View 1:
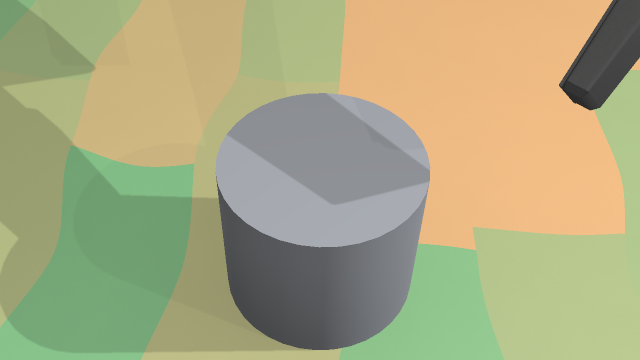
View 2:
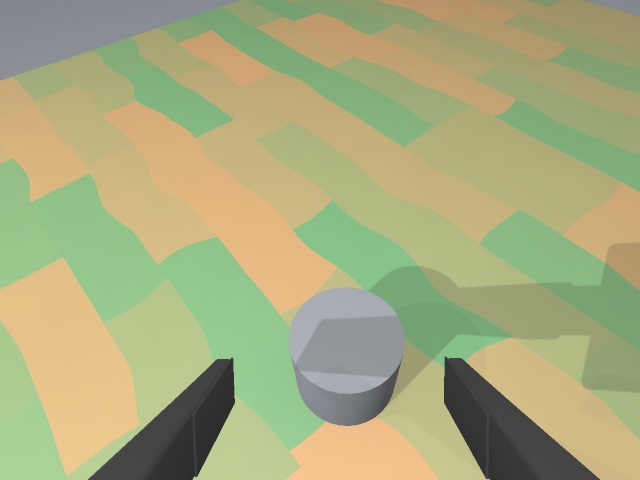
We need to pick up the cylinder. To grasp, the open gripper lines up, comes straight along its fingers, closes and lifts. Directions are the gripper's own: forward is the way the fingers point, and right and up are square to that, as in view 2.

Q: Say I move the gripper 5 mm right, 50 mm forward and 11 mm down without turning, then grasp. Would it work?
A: Yes.

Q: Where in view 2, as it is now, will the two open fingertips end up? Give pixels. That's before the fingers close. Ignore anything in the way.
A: [270, 358] and [427, 358]

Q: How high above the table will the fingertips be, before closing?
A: 31 mm
